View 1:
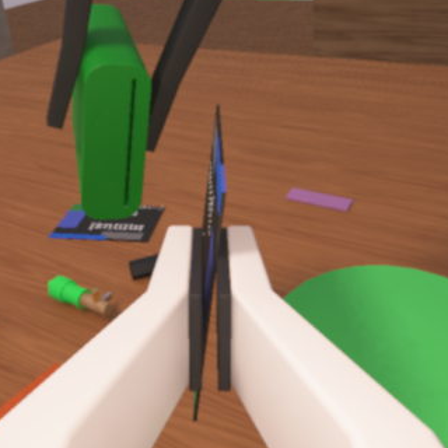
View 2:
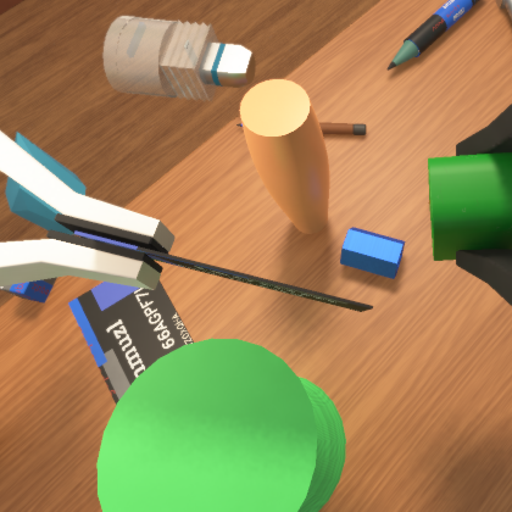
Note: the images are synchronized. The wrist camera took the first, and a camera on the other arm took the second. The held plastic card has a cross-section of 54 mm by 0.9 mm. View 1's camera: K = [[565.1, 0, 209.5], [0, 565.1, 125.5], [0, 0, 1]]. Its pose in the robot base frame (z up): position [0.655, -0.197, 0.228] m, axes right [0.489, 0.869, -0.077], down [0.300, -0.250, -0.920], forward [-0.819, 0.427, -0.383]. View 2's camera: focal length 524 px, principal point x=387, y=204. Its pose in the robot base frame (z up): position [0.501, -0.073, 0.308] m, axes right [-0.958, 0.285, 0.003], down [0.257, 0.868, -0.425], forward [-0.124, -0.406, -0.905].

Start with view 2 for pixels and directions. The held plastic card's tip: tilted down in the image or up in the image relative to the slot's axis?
down
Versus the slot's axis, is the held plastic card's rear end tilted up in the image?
yes
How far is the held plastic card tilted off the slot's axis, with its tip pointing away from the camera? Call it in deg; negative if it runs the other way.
10
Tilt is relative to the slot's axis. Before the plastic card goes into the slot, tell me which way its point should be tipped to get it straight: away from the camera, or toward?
Toward
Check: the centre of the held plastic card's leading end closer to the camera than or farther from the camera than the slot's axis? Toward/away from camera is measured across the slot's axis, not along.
closer
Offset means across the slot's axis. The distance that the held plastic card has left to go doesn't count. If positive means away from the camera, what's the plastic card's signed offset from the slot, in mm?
-2.9 mm
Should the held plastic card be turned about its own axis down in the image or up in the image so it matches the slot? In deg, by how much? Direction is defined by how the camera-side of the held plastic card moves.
1 deg up
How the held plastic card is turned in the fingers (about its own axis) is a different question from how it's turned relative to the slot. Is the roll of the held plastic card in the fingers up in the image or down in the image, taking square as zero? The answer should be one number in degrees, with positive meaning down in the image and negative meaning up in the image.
7
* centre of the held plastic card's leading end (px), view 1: x=209, y=177
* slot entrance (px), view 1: x=130, y=146
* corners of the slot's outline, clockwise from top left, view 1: x=132, y=82, x=136, y=82, x=127, y=203, x=124, y=204
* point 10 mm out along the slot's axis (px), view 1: x=133, y=159
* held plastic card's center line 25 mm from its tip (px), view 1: x=209, y=204
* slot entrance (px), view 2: x=432, y=232
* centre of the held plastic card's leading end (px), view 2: x=366, y=309
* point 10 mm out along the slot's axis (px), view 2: x=403, y=233
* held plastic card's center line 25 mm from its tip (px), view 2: x=294, y=291
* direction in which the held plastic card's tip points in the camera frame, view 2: [0.97, 0.25, 0.05]
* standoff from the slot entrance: 23.7 mm
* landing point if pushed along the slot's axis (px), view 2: x=437, y=305
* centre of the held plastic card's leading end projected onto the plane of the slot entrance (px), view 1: x=193, y=146
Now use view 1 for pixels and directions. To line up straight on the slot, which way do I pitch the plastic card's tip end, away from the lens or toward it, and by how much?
Toward the lens, 17°
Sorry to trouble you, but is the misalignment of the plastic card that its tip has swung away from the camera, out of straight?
Yes
